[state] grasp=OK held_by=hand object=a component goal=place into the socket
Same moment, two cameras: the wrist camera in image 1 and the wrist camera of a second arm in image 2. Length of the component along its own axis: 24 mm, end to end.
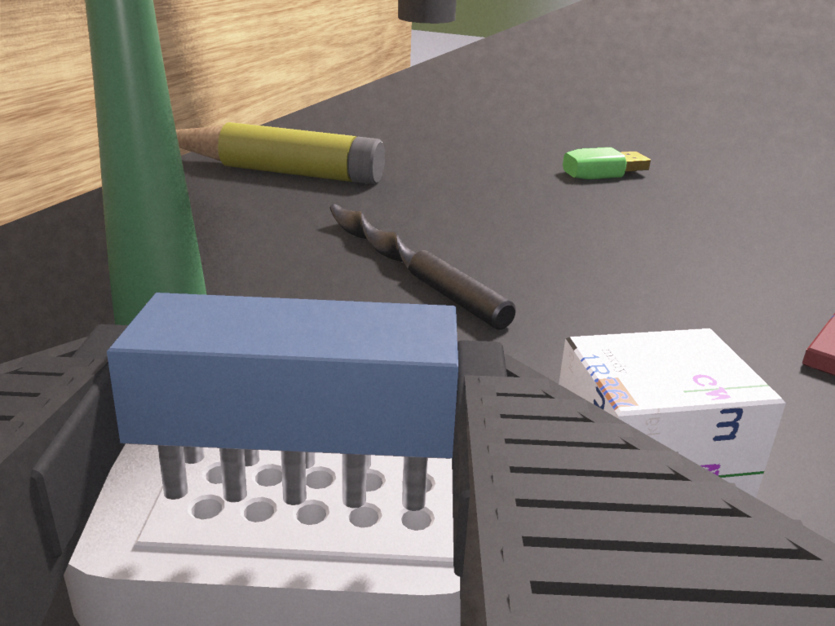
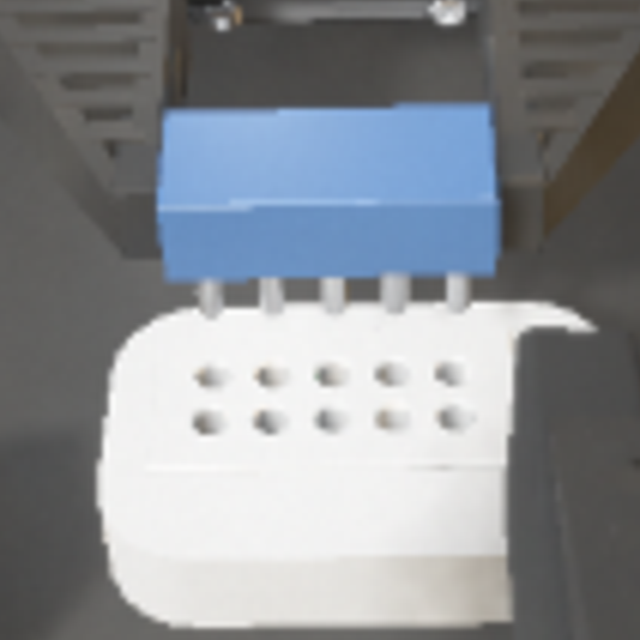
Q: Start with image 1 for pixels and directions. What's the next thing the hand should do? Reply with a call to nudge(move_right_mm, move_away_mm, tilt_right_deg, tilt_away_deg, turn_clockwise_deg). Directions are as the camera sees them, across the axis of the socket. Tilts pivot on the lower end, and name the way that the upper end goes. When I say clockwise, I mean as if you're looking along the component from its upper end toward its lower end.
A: nudge(2.2, 9.3, -1, -3, 0)
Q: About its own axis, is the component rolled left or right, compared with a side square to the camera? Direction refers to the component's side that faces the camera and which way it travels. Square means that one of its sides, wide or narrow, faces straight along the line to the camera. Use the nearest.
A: left
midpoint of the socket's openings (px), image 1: x=315, y=494
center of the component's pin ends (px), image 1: x=299, y=479
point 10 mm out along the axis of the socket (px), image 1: x=313, y=443
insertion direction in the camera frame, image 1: [-0.03, 0.88, 0.48]
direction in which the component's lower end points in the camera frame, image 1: [-0.04, 0.90, 0.42]
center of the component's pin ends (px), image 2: x=334, y=285
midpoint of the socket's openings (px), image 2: x=333, y=395
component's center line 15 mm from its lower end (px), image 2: x=330, y=204
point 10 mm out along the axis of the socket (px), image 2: x=330, y=342
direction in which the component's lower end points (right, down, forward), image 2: [0.04, 0.68, 0.73]
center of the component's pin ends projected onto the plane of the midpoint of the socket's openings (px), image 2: x=337, y=343
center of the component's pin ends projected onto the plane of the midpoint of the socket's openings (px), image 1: x=302, y=538
